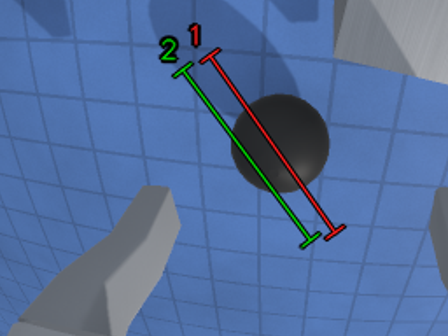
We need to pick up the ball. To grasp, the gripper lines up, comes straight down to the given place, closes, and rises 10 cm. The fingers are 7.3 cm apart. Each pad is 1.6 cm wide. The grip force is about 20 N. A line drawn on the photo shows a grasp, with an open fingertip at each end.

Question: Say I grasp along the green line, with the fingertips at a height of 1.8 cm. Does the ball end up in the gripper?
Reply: Yes
